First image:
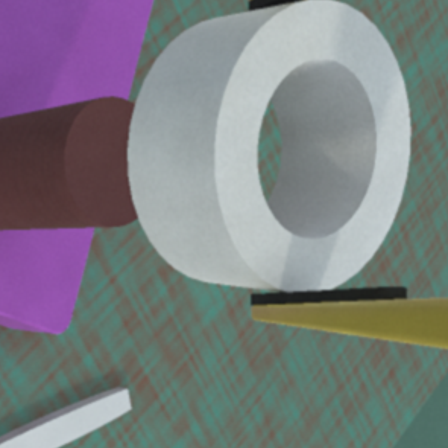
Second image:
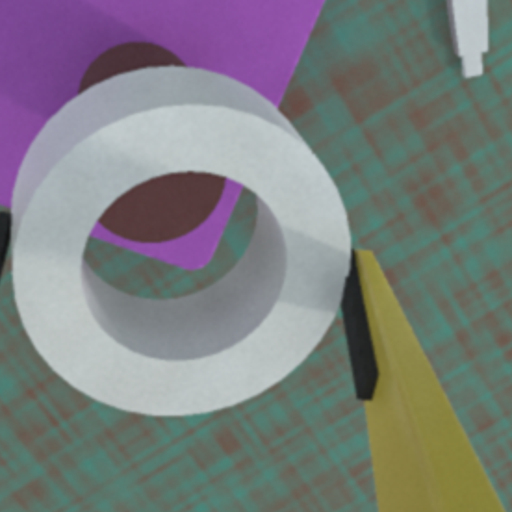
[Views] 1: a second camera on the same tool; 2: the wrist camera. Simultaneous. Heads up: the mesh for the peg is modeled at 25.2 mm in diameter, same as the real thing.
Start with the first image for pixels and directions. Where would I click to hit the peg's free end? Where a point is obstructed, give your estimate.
(114, 162)
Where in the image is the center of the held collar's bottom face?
(226, 152)
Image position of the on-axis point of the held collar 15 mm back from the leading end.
(299, 150)
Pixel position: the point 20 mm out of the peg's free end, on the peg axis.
(193, 153)
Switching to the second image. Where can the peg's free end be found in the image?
(152, 173)
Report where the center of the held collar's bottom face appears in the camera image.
(165, 215)
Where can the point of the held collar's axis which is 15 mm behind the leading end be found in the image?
(181, 257)
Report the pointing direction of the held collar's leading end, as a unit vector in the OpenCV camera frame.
[-0.15, -0.39, 0.91]
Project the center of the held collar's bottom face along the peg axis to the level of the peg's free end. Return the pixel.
(154, 164)
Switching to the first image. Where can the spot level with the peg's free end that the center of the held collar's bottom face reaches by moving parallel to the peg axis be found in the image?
(120, 164)
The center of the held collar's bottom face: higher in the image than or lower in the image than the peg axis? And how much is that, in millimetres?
Lower, 0.6 mm
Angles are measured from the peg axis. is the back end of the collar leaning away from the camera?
no
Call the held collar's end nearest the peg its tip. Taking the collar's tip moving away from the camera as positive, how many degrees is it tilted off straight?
3°
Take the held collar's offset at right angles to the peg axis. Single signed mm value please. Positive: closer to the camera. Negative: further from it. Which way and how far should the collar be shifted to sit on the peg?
1.5
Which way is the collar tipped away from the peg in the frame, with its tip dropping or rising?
rising
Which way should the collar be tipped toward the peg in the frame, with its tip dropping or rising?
dropping
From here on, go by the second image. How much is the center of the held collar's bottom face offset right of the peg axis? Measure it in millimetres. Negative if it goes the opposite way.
+0.8
